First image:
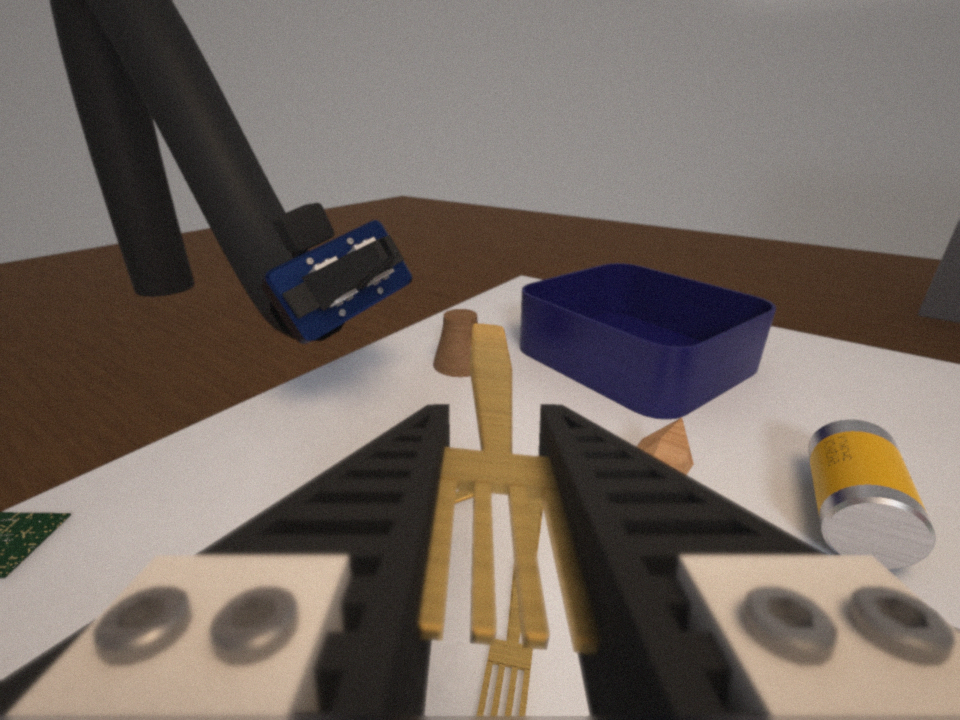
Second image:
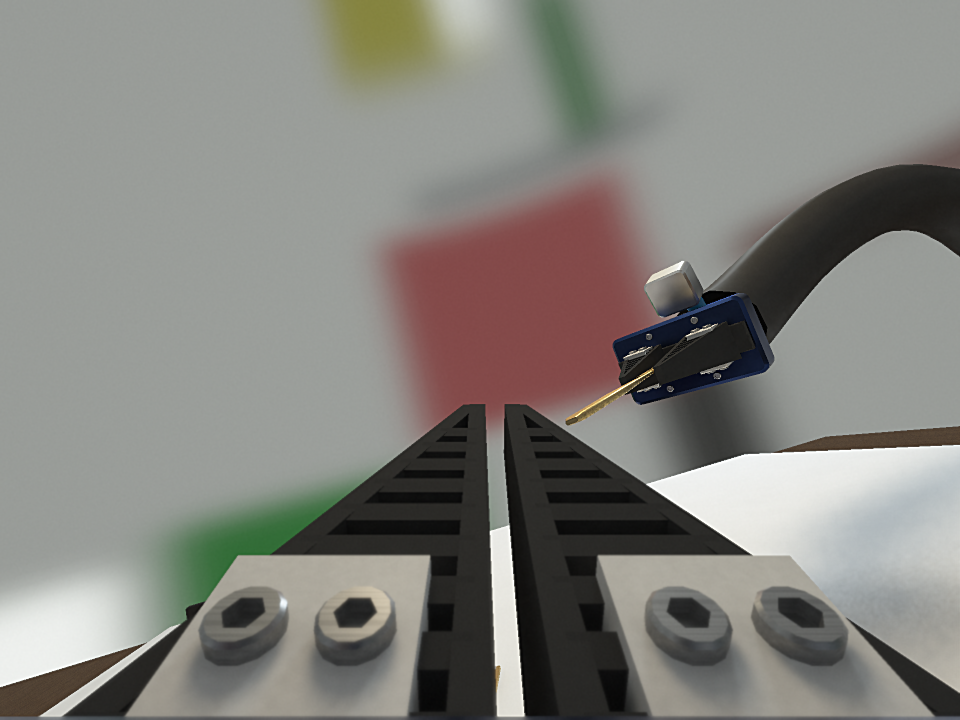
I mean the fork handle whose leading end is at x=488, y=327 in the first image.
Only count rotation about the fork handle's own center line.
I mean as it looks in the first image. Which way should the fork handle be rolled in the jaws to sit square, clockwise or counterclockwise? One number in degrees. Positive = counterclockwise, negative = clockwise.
+6
